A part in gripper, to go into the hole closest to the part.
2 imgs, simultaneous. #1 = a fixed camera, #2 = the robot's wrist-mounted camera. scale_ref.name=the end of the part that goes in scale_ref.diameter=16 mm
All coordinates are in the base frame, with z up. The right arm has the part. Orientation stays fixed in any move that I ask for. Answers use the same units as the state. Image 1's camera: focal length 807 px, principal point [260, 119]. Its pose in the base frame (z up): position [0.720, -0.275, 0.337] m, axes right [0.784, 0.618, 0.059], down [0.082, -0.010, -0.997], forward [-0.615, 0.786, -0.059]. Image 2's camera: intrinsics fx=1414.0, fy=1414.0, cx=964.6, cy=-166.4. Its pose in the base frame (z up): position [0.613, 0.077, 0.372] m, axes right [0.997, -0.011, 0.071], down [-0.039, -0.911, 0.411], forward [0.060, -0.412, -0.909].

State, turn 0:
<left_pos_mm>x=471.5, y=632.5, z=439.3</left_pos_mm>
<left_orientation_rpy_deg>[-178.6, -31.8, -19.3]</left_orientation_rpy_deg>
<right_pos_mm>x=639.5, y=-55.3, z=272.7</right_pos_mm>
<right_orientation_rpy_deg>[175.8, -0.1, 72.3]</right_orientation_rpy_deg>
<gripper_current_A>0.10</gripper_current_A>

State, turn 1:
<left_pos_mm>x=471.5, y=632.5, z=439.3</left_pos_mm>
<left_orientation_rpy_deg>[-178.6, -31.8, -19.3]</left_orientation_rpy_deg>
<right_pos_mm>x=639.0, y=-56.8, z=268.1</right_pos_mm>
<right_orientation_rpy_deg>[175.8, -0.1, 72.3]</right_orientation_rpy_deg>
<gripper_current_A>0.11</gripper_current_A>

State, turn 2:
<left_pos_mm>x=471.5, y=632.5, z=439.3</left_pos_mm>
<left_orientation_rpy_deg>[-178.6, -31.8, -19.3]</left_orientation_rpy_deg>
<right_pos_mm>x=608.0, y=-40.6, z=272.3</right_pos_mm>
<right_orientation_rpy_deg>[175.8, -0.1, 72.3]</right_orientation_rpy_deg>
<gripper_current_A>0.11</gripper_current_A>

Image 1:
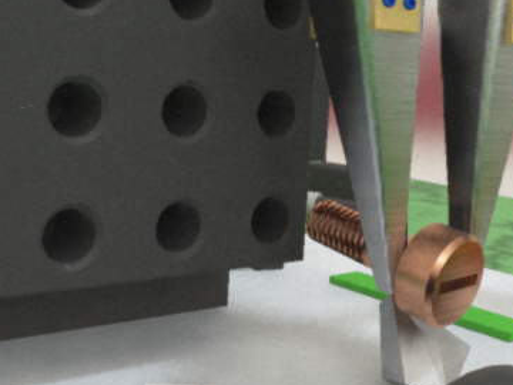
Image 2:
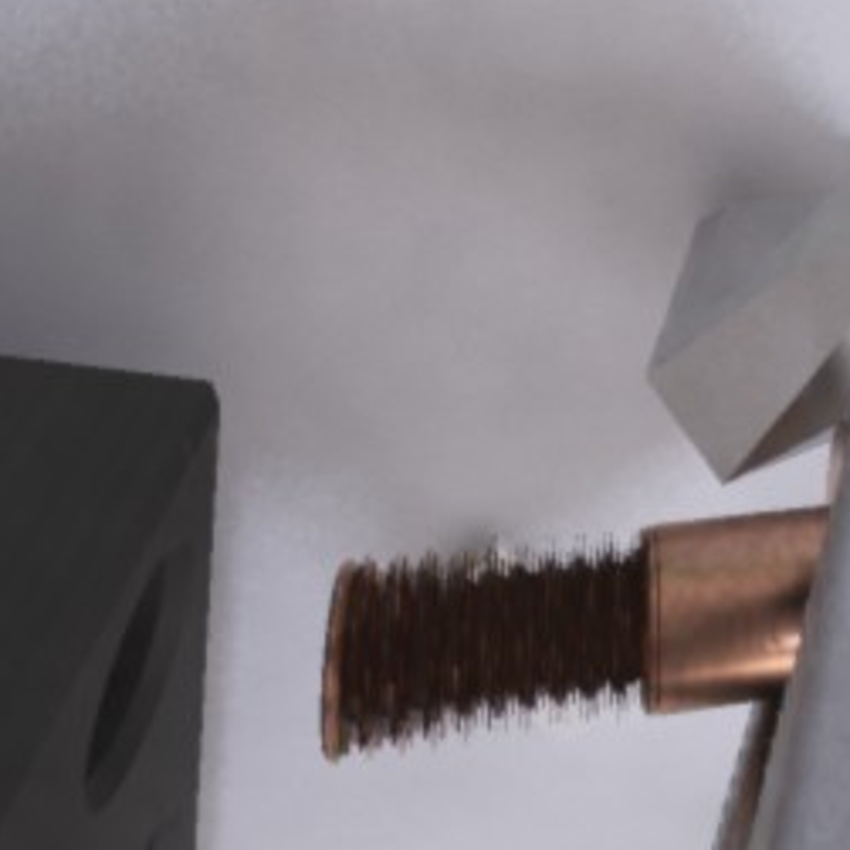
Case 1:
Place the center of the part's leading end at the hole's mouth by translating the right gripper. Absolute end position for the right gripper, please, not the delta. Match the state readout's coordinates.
x=589.9, y=-44.1, z=269.3
